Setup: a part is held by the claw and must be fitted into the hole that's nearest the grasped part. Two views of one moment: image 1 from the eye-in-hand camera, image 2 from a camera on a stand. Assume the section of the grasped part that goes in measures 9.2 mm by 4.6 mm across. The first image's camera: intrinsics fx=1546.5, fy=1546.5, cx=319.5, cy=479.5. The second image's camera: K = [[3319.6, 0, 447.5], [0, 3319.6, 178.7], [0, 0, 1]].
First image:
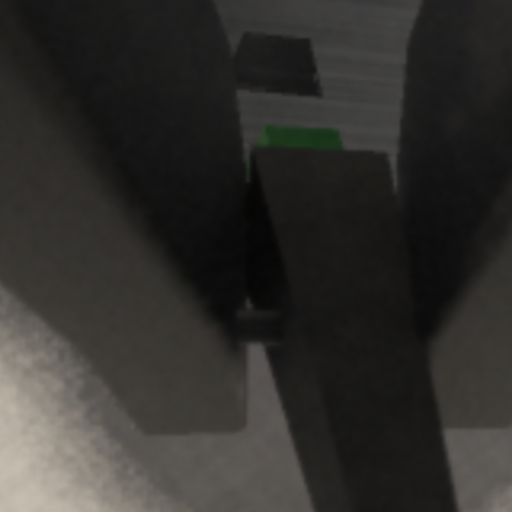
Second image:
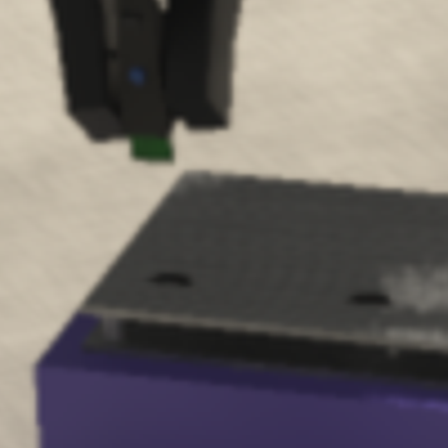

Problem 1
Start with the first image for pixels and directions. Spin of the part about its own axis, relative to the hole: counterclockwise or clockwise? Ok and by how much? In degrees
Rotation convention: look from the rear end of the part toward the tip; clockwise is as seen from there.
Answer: Counterclockwise, 2.1 deg
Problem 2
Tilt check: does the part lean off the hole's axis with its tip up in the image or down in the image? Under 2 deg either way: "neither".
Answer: Up
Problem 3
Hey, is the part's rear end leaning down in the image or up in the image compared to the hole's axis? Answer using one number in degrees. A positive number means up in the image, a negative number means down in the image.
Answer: -15.2
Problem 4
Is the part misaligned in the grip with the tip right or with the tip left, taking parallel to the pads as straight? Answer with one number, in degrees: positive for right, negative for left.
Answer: -7.0
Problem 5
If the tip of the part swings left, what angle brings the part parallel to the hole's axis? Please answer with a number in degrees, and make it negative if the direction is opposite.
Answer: 0.9
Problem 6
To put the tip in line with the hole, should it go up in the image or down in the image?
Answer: Up
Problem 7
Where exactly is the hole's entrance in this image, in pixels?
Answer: (274, 64)
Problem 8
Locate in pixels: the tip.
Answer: (297, 152)
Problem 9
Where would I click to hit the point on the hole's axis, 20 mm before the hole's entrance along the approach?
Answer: (304, 105)
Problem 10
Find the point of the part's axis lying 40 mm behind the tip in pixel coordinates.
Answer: (379, 478)
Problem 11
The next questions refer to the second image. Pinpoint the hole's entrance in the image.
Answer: (172, 279)
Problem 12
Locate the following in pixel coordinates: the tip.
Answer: (156, 156)
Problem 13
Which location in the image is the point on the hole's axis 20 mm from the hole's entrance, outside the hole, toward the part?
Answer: (168, 189)
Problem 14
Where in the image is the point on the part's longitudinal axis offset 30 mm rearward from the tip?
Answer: (141, 34)
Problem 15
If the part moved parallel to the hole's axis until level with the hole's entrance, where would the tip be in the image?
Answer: (161, 283)
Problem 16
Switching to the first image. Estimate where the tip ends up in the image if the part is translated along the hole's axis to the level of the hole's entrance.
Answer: (256, 86)
